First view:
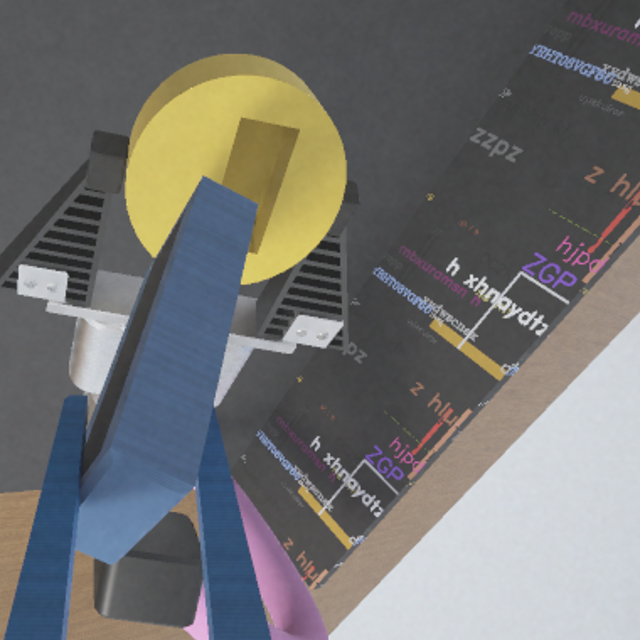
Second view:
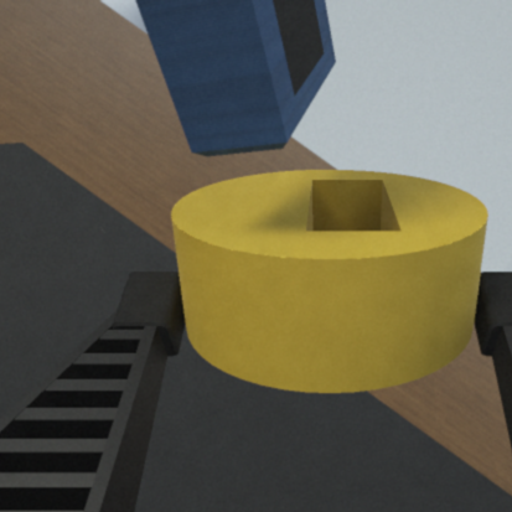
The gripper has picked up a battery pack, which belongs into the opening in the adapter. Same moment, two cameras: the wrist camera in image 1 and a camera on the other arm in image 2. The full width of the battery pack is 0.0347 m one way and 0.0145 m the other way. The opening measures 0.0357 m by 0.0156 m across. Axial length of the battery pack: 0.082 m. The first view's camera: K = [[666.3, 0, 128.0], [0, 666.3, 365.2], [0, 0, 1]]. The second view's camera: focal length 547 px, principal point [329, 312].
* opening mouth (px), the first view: [249, 190]
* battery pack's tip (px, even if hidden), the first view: [198, 238]
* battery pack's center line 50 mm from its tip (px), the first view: [153, 383]
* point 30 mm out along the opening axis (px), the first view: [265, 240]
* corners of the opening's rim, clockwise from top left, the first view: [240, 117], [300, 129], [257, 254], [204, 244]
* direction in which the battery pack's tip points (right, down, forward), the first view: [0.25, -0.71, 0.66]
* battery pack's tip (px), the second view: [274, 110]
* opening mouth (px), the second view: [350, 201]
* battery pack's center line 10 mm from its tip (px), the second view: [258, 45]
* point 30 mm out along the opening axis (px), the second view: [353, 25]
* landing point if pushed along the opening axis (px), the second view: [279, 214]
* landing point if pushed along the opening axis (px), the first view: [195, 210]
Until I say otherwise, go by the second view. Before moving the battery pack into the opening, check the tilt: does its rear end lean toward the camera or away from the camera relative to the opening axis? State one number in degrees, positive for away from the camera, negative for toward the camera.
-12
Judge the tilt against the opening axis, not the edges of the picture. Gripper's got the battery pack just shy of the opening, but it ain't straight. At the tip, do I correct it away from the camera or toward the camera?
Toward
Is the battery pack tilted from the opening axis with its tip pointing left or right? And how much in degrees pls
right, 11°
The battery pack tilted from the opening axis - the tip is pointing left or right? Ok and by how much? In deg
right, 11°
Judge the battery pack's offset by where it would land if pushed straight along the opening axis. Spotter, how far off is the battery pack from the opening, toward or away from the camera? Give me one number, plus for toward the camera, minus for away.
+8 mm
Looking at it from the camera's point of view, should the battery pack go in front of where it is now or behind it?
behind
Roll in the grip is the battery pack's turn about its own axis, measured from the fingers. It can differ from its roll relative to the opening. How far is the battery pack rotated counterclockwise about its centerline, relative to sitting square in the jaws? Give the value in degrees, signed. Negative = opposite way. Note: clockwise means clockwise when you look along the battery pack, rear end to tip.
-23
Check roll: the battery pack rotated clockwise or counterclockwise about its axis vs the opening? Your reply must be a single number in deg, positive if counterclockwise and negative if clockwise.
-13
